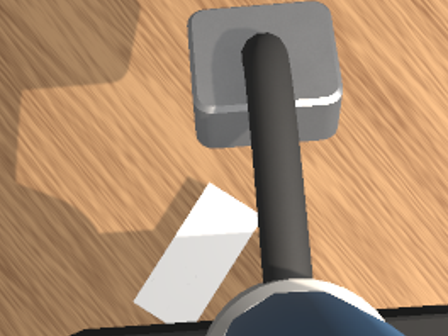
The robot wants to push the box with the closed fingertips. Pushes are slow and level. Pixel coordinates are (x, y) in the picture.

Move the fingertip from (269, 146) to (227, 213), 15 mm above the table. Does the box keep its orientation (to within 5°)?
Yes.
